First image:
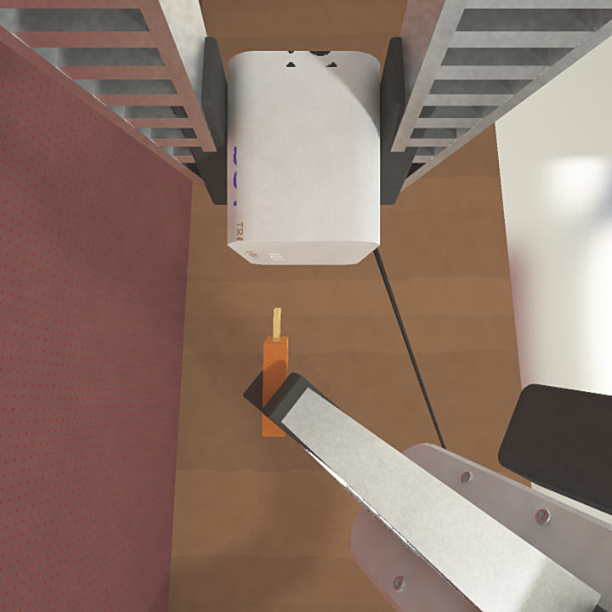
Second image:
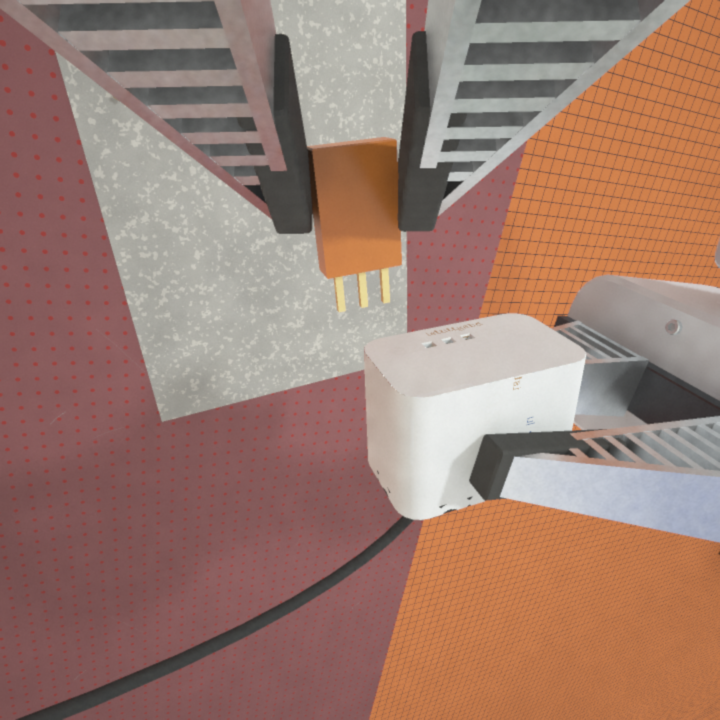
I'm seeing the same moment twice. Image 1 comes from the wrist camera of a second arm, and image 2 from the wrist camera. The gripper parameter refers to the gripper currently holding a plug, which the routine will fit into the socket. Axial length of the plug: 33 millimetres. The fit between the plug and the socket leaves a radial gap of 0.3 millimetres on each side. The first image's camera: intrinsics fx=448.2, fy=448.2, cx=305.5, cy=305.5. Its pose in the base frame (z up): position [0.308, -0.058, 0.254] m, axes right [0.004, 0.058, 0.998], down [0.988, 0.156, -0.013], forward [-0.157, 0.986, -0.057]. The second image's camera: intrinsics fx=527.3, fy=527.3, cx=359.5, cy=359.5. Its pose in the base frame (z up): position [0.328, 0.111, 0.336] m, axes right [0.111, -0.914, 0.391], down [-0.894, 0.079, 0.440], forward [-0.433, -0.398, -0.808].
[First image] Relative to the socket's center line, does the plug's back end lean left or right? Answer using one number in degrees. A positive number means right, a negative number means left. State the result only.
-1
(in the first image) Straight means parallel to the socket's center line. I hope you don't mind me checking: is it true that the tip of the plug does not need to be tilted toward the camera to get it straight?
Yes
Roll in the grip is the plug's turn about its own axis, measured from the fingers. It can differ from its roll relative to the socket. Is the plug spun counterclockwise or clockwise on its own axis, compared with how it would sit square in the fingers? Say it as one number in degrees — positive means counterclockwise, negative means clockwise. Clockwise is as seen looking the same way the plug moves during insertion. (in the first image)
+18
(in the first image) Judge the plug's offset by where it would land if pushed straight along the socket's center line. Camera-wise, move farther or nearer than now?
Nearer
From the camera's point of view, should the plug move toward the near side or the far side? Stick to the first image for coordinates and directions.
Toward the near side.
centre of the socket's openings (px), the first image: (277, 256)
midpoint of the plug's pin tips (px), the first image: (277, 308)
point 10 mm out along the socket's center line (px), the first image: (277, 300)
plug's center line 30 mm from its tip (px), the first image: (275, 416)
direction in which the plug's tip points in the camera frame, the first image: [0.02, -1.00, -0.04]
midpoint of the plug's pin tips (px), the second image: (363, 306)
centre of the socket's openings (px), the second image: (448, 340)
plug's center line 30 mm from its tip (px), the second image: (351, 159)
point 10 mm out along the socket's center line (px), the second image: (450, 301)
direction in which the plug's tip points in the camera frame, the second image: [0.08, 0.88, 0.47]
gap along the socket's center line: 12.0 mm
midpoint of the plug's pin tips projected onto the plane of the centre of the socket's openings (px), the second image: (365, 354)
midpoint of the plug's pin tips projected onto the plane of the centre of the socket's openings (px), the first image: (277, 265)
